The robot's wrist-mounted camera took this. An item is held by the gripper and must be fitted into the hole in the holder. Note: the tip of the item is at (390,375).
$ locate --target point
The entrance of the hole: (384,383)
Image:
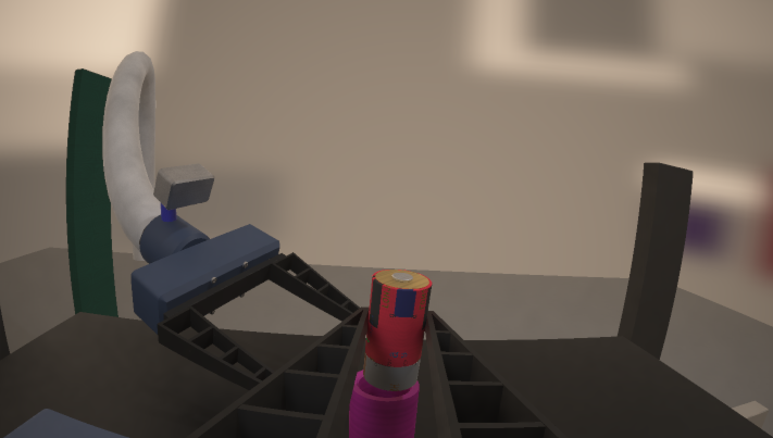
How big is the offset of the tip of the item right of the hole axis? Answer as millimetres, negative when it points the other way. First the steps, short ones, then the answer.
Tip at (390,375), hole at (384,383)
Gap along the axis ≈ 9.7 mm
Pushed straight in, it lands at (389,393)
Its miss has a component of 5.0 px right
Scale that way ≈ 2.01 px/mm
Offset = 5.0 / 2.01 = 2.5 mm
So: 2.5
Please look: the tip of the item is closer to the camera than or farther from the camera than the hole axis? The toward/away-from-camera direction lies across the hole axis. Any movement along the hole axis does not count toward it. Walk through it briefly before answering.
Tip at (390,375), hole at (384,383)
Gap along the axis ≈ 9.7 mm
Pushed straight in, it lands at (389,393)
Its miss has a component of 9.5 px closer to the camera
Scale that way ≈ 0.98 px/mm
Offset = 9.5 / 0.98 = 9.7 mm
So: closer
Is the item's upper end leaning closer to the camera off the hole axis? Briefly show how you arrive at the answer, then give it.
If it were straight, the item would be seen about 62° from end-on
It's seen about 57° from end-on
Its upper end leans 62 - 57 = 5° closer to the camera, so its tip points farther from the camera
So: yes
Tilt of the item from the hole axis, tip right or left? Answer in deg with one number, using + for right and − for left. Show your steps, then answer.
Tip at (390,375)
50 mm back along its center line: (402,278)
If it were straight, that would be at (397,275)
The difference has a component of 5.0 px right
At about 2.3 px/mm, that's 5.0 / 2.3 = 2.2 mm
Its upper end leans asin(2.2 / 50) = 3° that way, so its tip points left
So: -3
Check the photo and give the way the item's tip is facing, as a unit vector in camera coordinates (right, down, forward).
[-0.12, 0.96, 0.27]
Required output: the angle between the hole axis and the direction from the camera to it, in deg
61
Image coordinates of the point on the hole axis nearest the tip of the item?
(385,366)
